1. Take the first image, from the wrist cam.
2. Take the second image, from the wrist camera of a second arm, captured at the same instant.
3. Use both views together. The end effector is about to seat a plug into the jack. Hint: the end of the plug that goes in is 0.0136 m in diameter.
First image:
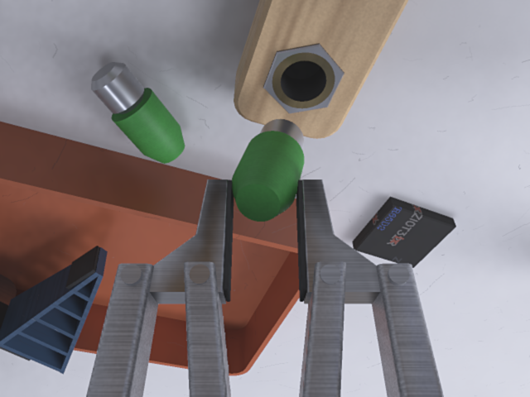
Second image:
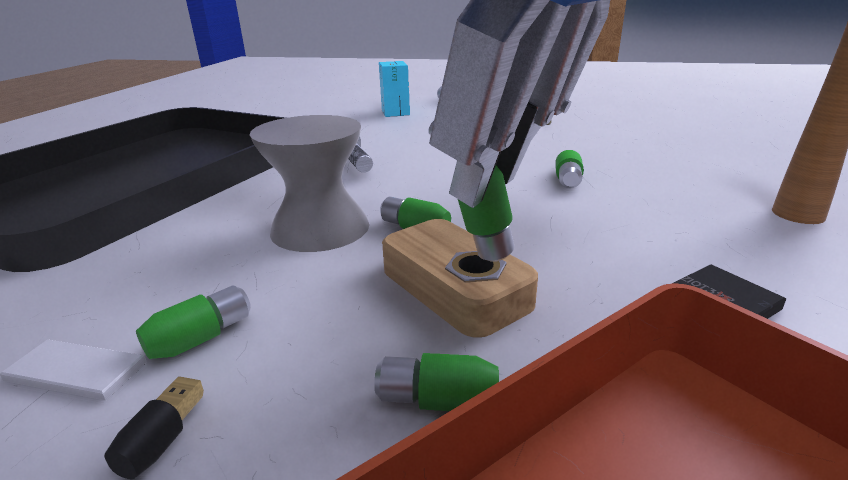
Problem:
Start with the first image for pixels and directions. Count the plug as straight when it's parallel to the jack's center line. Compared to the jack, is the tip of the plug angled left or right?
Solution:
Right.
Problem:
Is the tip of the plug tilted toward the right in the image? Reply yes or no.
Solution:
yes
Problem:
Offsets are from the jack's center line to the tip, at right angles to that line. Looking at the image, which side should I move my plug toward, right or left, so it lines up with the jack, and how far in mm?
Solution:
Right, 7.6 mm
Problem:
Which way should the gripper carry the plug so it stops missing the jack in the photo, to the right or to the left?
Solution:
It should carry it to the right.
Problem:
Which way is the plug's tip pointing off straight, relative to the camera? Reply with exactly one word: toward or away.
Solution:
away
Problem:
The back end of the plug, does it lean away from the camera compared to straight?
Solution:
No
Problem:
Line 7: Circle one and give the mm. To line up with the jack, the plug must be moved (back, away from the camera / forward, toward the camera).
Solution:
Forward, toward the camera, 11.6 mm
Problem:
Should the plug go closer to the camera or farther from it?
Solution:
Closer
